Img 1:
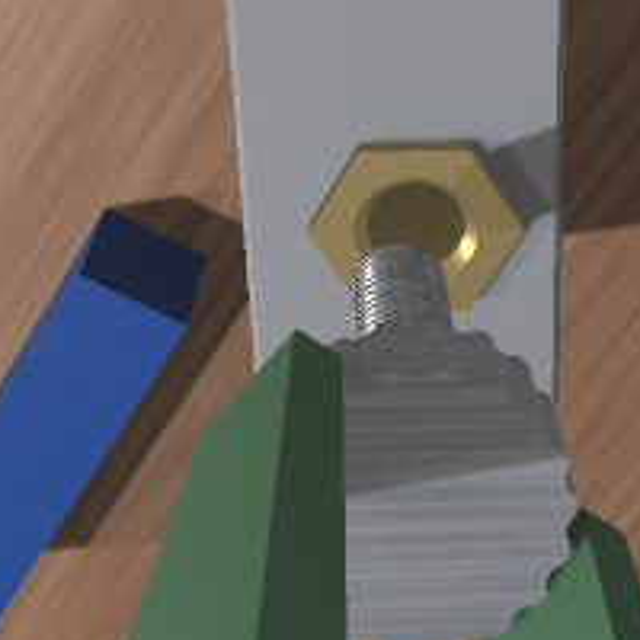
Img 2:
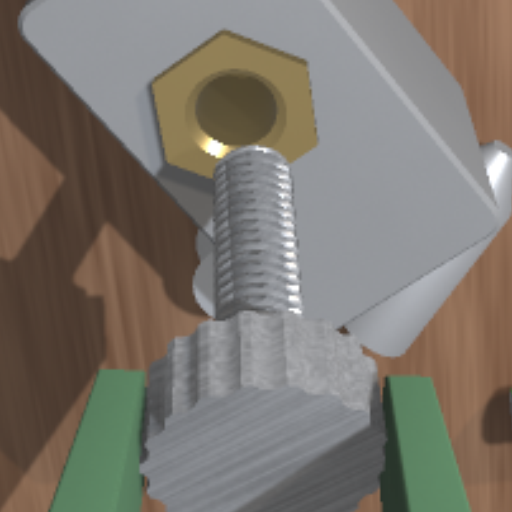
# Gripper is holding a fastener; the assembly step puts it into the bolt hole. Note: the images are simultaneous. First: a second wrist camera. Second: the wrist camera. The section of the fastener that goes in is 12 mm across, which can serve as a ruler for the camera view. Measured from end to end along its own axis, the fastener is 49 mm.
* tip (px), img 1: (398, 285)
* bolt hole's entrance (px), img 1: (415, 232)
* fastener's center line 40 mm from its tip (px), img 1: (415, 462)
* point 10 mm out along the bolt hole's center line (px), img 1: (414, 276)
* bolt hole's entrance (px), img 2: (235, 115)
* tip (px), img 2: (252, 173)
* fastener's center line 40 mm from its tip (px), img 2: (262, 399)
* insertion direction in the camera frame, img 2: [0.00, -0.38, 0.93]
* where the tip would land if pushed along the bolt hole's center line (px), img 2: (255, 121)
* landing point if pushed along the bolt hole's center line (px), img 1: (401, 214)
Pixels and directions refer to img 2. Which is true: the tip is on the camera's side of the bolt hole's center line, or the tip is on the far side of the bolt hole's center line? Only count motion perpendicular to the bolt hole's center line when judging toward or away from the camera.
far side
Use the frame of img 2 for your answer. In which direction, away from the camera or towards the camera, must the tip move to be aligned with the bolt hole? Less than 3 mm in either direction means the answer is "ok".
ok
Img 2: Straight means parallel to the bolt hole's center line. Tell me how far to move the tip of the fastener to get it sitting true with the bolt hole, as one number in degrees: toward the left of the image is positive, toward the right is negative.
-3.9°
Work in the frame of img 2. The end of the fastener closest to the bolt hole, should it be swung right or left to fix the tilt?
It should be swung right.
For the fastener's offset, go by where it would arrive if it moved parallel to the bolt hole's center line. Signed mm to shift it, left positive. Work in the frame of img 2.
3.2 mm
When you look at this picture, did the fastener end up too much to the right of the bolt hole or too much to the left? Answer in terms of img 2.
right
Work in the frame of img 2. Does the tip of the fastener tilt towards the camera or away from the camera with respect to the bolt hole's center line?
towards
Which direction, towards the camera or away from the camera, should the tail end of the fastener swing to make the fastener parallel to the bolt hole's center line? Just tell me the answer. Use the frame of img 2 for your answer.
towards
